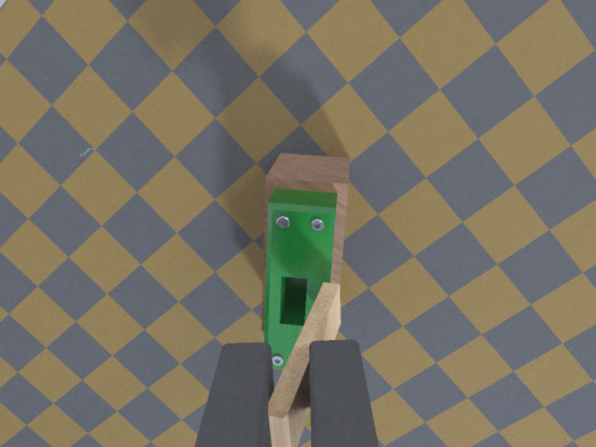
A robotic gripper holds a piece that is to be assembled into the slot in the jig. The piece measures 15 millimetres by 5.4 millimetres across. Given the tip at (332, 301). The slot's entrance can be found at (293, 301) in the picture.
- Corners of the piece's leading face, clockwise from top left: (327, 283), (337, 284), (338, 318), (328, 317)
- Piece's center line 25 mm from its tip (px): (314, 347)
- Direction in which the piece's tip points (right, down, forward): [0.28, -0.40, 0.87]
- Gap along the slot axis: 3 mm
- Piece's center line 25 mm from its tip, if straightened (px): (329, 344)
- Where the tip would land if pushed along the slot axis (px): (333, 297)

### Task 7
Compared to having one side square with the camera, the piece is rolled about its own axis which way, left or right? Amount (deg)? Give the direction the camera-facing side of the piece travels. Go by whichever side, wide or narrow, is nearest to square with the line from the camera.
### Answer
19.9° left

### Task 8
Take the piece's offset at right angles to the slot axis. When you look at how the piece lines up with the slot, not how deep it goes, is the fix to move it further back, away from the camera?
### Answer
Yes

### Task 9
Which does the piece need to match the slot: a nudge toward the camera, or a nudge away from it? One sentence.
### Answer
It needs a nudge away from the camera.

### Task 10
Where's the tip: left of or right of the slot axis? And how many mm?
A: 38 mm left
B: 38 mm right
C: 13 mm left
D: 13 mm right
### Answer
D

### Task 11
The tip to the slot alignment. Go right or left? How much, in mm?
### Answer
13 mm left

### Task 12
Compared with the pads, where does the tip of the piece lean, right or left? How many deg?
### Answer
15.6° right

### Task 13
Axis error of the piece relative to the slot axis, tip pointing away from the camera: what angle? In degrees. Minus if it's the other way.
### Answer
-5.2

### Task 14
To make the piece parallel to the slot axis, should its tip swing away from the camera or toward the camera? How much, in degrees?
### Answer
5.2° away

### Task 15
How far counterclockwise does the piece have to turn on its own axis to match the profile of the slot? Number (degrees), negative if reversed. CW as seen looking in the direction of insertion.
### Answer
-5.3

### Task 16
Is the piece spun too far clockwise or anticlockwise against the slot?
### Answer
anticlockwise

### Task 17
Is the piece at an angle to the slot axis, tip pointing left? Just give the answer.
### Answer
No

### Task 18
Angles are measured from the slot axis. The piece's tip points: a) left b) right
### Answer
b
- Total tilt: 10.7°
